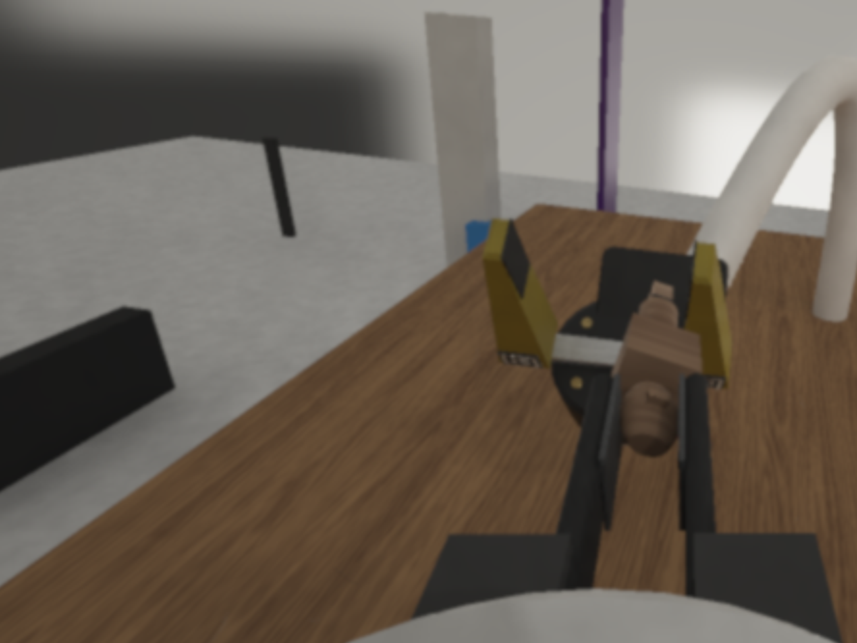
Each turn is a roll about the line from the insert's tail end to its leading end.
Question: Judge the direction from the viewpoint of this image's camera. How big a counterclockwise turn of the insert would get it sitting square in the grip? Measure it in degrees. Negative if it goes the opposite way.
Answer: 21
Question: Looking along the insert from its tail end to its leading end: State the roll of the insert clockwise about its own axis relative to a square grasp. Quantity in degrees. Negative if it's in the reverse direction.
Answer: 21
